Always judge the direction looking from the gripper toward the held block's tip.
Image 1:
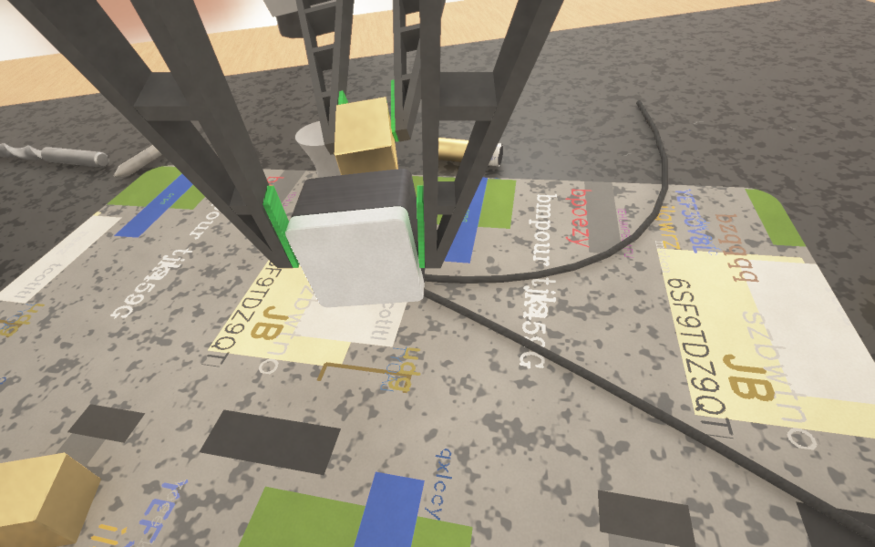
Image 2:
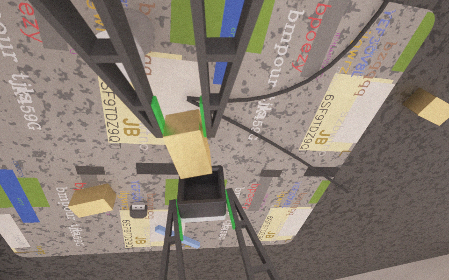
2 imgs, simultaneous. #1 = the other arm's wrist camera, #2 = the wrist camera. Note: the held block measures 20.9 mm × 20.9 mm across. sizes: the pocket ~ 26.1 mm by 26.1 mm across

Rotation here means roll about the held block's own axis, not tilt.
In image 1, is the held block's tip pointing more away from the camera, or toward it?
toward
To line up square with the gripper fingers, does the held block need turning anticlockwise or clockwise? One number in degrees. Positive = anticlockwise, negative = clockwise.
-6
